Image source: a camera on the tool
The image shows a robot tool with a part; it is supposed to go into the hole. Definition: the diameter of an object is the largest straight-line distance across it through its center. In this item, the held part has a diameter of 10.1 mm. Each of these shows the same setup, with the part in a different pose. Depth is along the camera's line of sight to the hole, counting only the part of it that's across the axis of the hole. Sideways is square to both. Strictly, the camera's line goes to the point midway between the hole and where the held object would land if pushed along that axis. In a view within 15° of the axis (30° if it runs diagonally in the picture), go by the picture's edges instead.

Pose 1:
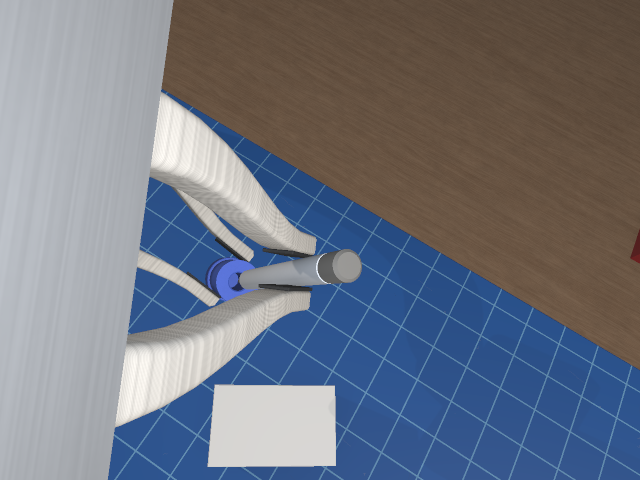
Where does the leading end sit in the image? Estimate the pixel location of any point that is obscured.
[238, 281]

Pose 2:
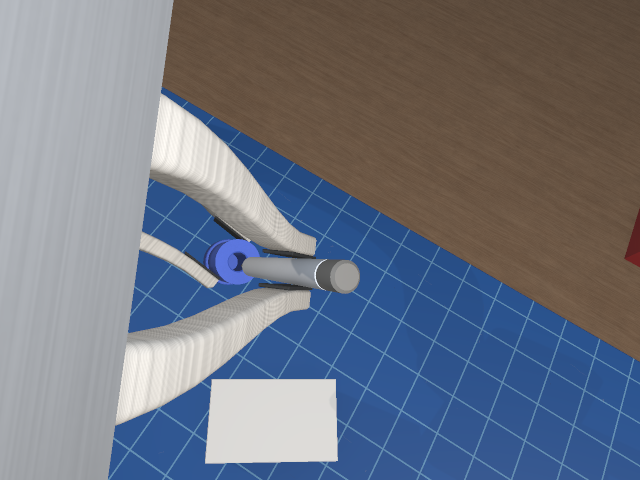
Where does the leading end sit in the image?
[242, 265]

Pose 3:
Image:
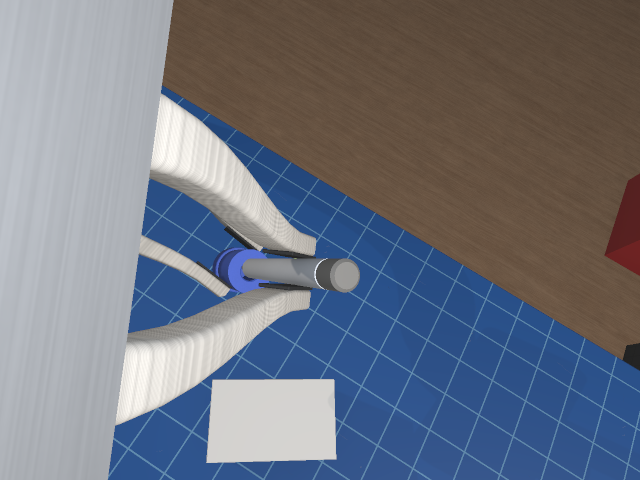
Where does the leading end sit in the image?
[242, 267]

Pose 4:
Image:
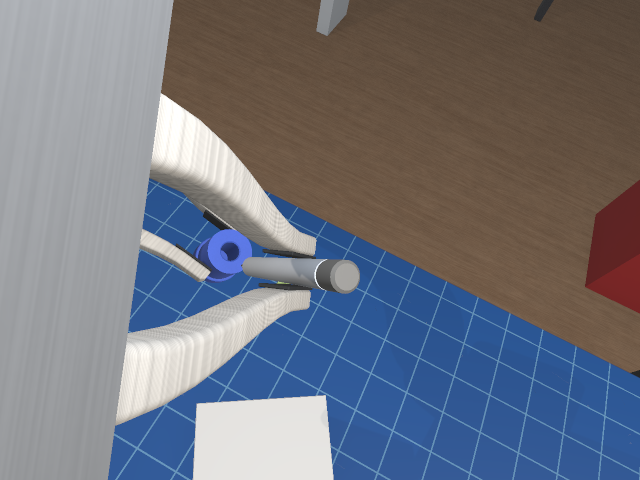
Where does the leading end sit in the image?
[242, 265]

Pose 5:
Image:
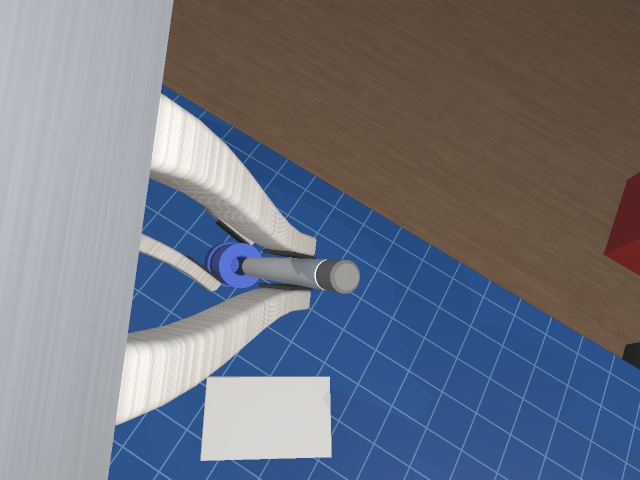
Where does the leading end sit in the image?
[242, 265]

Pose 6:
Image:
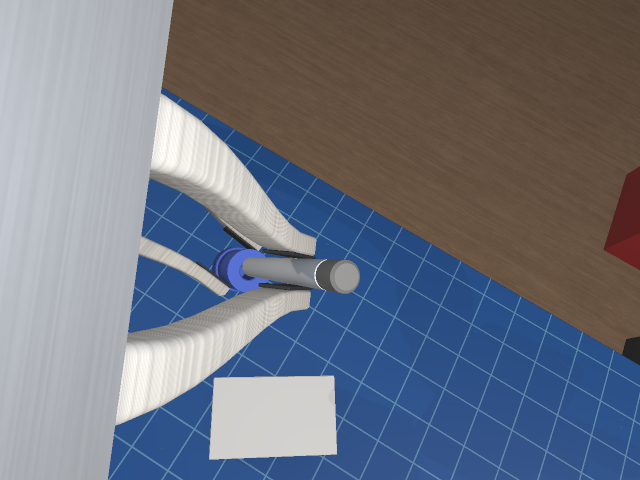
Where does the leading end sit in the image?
[242, 265]

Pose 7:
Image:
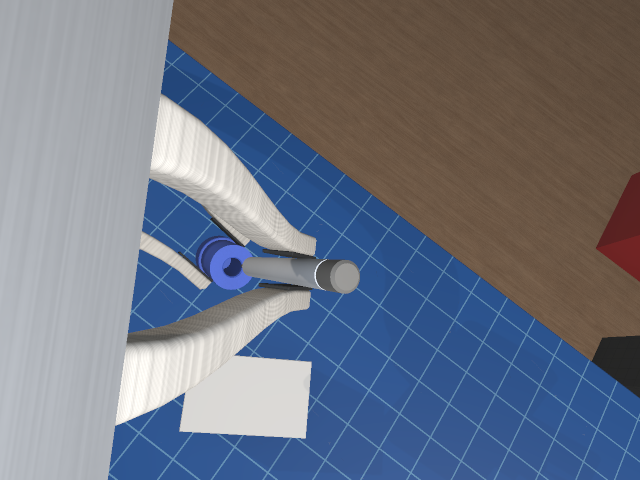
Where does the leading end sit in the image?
[242, 265]

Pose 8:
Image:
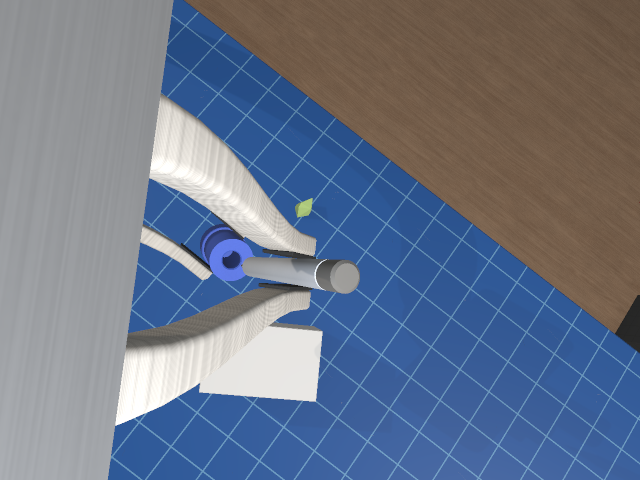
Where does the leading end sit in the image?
[242, 265]
